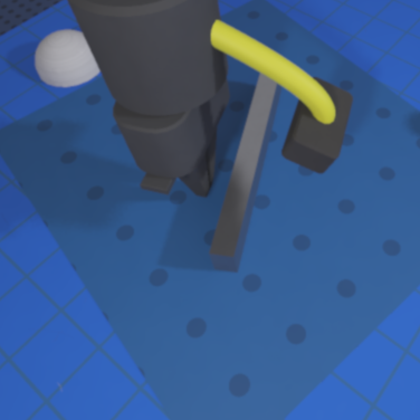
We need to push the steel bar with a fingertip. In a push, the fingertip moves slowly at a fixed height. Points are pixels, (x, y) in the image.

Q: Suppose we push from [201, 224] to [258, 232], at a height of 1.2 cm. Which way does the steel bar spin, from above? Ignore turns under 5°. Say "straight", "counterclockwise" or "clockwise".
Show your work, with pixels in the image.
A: In the image, it goes mostly right.
The center of mass is at [251, 158].
The push's line passes below the center of mass.
Pushing right, below the center of mass, turns it counterclockwise.
Answer: counterclockwise
